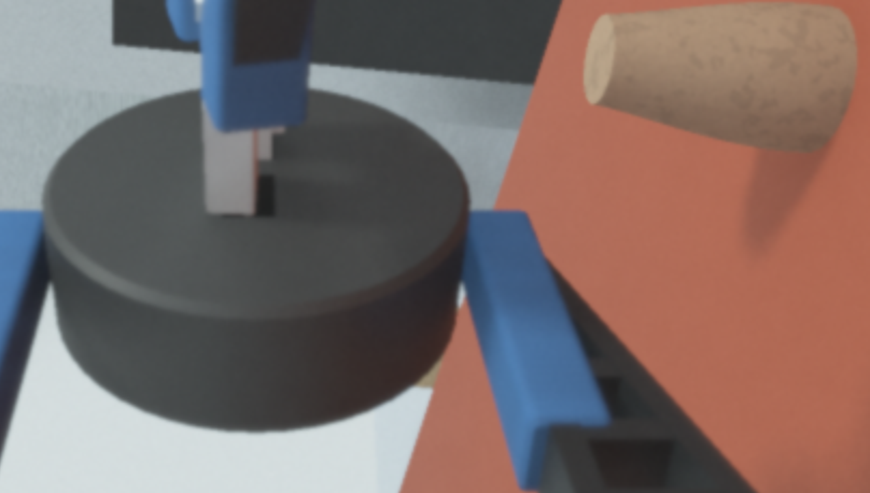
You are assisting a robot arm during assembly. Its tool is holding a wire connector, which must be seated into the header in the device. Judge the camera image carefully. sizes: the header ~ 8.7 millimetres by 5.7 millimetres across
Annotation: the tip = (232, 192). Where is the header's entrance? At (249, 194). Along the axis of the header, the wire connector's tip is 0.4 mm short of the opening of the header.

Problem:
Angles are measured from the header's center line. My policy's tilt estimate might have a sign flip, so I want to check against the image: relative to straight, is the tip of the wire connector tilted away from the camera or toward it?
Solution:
The tip is tilted away from the camera.
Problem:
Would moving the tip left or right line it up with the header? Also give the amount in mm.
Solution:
2 mm right
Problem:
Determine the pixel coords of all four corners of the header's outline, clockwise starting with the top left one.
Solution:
(223, 173), (274, 173), (275, 217), (222, 217)
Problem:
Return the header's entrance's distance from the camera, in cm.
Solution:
12.6 cm
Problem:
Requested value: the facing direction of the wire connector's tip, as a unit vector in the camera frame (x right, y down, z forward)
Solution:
[0.00, 0.77, 0.64]
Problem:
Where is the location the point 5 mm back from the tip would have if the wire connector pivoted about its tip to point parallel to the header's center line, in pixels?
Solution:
(232, 153)
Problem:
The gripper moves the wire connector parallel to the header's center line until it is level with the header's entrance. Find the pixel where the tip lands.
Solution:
(232, 195)
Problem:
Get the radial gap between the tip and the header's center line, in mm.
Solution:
2
